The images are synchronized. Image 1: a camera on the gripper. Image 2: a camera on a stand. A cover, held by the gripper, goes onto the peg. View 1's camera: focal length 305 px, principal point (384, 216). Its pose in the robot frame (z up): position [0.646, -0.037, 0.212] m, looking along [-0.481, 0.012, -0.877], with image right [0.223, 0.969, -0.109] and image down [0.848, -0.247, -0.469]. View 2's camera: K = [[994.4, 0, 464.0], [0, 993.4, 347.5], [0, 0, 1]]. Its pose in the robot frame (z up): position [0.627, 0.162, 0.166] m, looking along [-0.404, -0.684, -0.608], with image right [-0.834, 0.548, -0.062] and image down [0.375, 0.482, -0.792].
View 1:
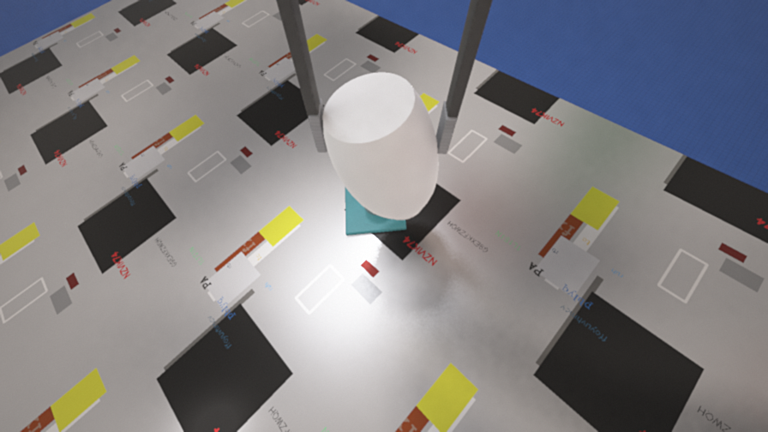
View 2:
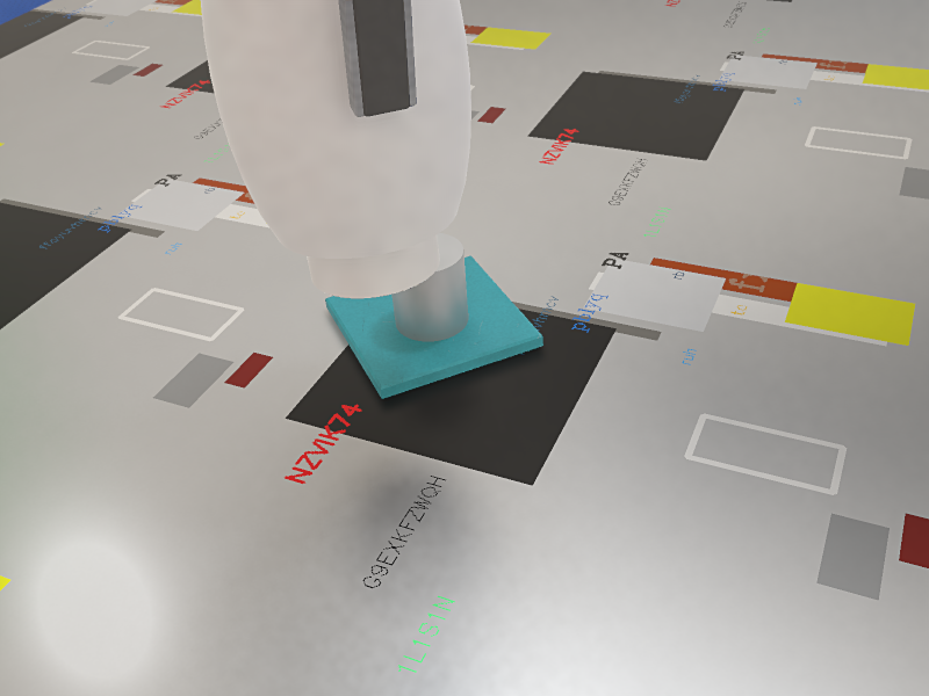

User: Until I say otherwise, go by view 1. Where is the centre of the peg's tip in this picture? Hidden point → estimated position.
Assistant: (372, 188)
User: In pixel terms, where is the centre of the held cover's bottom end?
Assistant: (402, 199)
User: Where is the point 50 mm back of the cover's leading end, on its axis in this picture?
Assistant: (384, 151)
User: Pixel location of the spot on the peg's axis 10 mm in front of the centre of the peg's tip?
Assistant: (370, 180)
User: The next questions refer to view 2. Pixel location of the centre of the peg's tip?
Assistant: (425, 252)
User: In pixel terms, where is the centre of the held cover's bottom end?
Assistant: (376, 268)
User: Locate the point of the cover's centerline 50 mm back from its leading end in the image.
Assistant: (339, 56)
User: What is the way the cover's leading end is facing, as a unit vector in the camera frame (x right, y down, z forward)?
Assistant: [0.11, 0.86, 0.50]
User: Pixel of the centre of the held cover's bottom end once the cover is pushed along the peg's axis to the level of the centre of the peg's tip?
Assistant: (382, 313)
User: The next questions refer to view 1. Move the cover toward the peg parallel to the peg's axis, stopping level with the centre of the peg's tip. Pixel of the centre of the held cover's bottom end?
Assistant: (403, 209)
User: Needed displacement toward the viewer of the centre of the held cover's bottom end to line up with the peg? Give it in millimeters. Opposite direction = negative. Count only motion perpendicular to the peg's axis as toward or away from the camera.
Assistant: -21.7
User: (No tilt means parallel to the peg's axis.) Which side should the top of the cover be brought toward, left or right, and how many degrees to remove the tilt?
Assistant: Right, 8°
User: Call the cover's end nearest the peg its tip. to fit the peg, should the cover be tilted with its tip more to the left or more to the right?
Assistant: left
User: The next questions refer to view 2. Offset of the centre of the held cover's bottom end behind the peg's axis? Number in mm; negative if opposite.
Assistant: -25.8
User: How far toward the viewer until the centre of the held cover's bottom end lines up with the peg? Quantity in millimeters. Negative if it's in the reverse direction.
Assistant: -25.8
